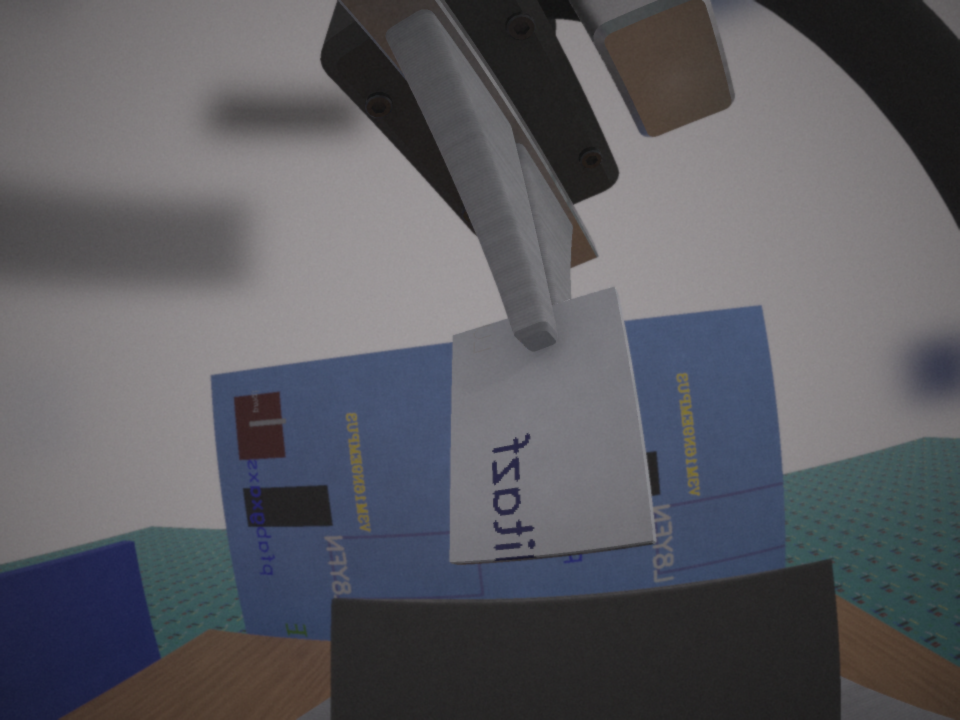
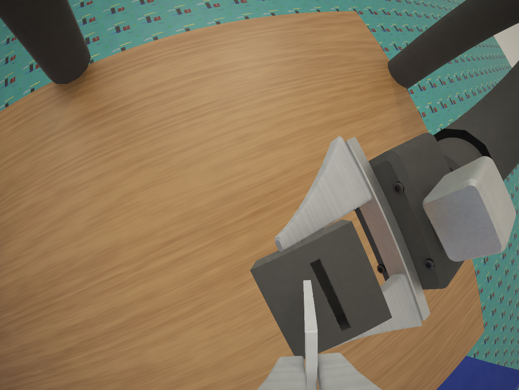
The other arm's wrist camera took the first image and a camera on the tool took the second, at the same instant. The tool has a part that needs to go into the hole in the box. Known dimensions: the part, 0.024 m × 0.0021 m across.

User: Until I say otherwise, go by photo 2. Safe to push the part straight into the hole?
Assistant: No. Tilt the part's tail end 2° right, pivoting on its leading end. Twist it 22° counterclockwise, as seen from its tail end. Move the part 0.8 cm right and 0.3 cm to the near side. Then slide it straight in.

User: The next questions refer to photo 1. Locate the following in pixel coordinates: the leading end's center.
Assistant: (547, 557)

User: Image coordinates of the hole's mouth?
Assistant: (567, 596)

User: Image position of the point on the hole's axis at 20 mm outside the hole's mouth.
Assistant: (555, 397)

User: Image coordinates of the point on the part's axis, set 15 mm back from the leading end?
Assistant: (540, 432)

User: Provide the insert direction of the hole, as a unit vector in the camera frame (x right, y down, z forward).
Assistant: [0.01, 0.89, -0.46]

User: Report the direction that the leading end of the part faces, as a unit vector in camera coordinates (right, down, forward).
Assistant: [0.01, 0.87, -0.49]

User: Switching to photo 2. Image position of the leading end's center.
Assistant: (308, 319)

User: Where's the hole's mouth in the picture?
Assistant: (331, 297)

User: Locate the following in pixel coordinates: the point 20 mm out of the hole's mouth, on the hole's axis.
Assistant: (344, 323)

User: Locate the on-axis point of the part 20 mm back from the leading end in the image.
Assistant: (310, 354)

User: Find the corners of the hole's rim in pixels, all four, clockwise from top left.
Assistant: (310, 263), (319, 259), (350, 327), (341, 331)

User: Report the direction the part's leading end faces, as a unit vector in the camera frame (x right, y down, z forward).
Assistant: [0.15, 0.04, 0.99]

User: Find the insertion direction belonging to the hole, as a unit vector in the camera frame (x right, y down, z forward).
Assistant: [0.11, 0.06, 0.99]

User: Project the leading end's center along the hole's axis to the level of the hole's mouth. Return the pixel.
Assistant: (307, 313)

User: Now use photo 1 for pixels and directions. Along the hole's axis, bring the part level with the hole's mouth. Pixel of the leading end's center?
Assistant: (549, 597)
